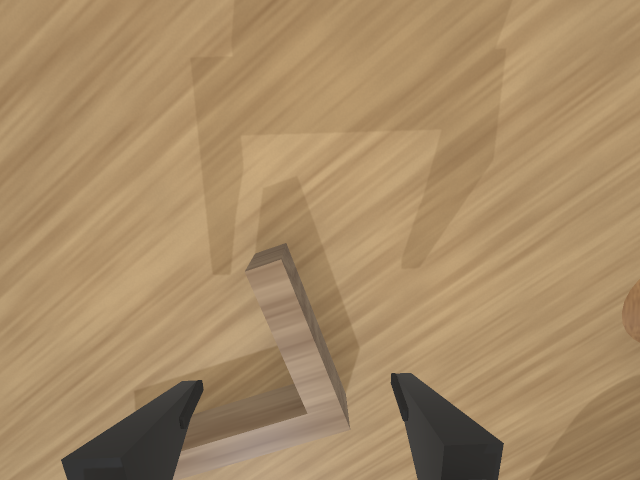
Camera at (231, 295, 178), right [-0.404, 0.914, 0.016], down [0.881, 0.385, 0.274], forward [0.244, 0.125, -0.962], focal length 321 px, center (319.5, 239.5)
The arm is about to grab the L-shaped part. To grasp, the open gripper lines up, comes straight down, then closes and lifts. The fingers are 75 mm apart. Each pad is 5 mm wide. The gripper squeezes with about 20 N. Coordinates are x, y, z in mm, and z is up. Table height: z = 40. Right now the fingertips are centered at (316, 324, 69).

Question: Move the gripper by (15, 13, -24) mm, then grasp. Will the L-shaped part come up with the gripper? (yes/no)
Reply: yes

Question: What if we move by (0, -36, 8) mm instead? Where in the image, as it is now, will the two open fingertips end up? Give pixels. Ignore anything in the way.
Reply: (98, 368) and (306, 361)

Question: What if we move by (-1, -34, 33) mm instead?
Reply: (51, 423) and (313, 414)
